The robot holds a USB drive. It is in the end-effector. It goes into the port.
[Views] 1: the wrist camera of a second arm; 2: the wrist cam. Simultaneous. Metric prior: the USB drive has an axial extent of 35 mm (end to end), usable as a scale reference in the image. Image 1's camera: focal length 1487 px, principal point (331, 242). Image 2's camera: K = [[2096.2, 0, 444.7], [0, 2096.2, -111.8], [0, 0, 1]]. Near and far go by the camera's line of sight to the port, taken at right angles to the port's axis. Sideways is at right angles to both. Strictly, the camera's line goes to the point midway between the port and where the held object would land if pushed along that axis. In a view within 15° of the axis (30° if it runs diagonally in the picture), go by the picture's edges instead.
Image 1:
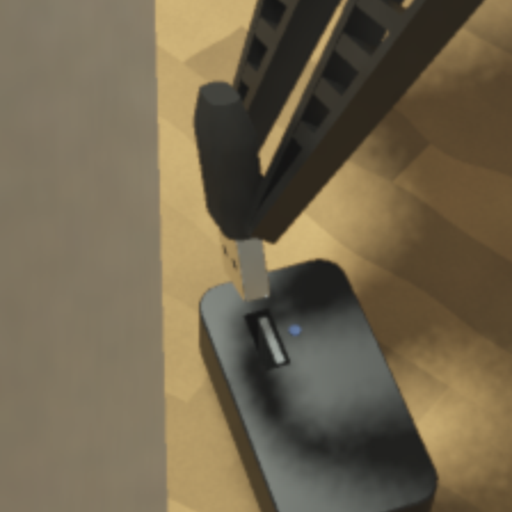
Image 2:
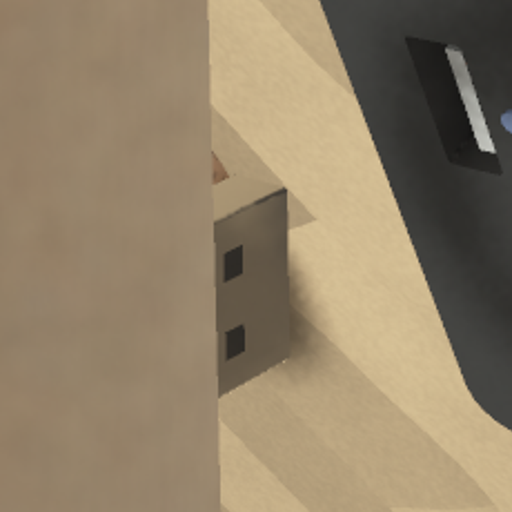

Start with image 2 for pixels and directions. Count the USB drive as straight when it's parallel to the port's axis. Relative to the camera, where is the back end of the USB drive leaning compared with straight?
Toward the camera
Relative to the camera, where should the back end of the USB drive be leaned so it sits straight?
Away from the camera
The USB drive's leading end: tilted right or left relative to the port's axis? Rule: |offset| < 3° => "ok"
right
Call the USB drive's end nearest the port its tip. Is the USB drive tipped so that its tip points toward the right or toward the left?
Its tip points toward the right.
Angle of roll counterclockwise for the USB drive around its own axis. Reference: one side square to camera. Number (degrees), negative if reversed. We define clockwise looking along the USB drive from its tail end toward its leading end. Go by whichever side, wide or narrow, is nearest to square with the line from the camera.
-32.7
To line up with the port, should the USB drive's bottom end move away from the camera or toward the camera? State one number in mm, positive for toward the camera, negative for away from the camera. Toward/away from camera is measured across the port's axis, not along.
+2
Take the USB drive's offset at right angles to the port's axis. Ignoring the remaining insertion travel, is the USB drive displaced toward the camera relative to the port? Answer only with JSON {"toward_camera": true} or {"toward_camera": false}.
{"toward_camera": false}
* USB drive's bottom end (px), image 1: (247, 283)
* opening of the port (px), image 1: (267, 339)
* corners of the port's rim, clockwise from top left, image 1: (242, 314), (268, 307), (291, 363), (265, 371)
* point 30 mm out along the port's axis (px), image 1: (272, 239)
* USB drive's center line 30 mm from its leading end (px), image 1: (223, 119)
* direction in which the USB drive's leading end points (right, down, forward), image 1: [0.10, 0.87, 0.48]
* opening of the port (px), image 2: (454, 106)
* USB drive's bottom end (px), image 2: (264, 266)
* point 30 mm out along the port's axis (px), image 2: (204, 429)
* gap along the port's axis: 18 mm
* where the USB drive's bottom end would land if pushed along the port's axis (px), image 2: (407, 87)
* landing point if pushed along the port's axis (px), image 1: (245, 340)
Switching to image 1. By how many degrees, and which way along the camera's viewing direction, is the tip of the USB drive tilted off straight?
25.2° toward the camera
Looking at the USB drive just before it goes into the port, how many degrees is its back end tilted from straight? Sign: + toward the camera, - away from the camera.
-25.2°
